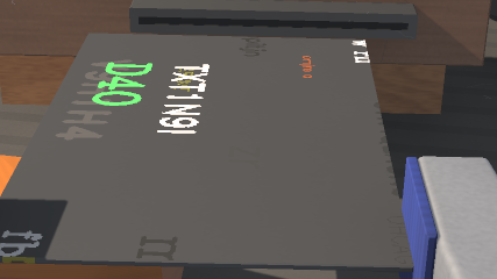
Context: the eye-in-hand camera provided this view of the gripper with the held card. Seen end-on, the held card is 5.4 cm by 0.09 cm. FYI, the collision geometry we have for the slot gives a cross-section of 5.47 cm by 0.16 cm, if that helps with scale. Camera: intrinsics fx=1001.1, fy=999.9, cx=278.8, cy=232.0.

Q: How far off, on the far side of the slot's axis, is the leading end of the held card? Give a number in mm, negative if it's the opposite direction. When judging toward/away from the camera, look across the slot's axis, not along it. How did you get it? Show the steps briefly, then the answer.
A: Tip at (227,38), slot at (273,23)
Gap along the axis ≈ 7.8 mm
Pushed straight in, it lands at (228,25)
Its miss has a component of 6.8 px away from the camera
Scale that way ≈ 4.79 px/mm
Offset = 6.8 / 4.79 = 1.4 mm
=> 1.4

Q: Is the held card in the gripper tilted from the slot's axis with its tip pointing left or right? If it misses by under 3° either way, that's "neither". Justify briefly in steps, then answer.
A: Tip at (227,38)
50 mm back along its center line: (210,142)
If it were straight, that would be at (210,142)
The difference has a component of 0.0 px right
At about 6.57 px/mm, that's 0.0 / 6.57 = 0.0 mm
Its rear end leans asin(0.0 / 50) = 0° that way
=> neither
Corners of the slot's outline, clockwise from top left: (142,16), (404,22), (404,30), (142,24)
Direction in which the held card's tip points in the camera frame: [0.00, -0.49, 0.87]
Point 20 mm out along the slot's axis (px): (272,56)
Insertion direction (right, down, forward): [0.00, -0.49, 0.87]
